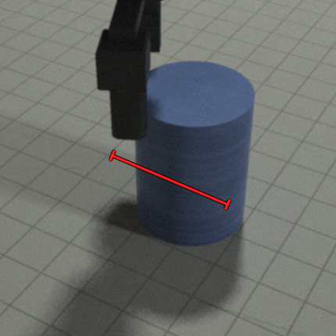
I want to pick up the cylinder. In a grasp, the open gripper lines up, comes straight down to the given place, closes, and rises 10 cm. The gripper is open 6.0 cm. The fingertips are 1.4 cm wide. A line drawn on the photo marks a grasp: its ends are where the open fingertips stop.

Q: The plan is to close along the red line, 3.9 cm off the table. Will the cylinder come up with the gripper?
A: No
